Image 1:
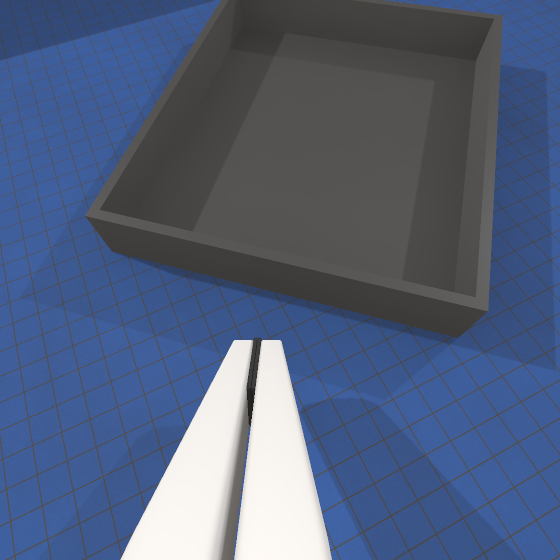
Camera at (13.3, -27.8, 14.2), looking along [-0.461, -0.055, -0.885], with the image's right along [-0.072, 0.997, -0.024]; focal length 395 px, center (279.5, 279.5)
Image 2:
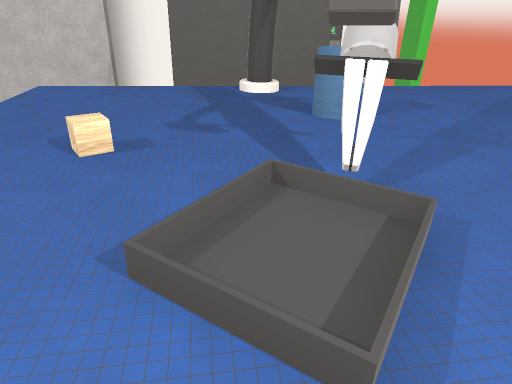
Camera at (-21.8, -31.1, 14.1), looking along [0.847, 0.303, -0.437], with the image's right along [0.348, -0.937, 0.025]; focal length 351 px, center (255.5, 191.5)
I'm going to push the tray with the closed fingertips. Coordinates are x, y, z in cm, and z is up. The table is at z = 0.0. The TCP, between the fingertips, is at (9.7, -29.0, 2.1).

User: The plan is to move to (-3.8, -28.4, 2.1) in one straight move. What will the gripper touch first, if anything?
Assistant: The tray

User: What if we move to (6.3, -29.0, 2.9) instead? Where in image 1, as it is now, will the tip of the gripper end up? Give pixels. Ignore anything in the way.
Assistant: (266, 250)

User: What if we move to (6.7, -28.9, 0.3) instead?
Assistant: (272, 294)
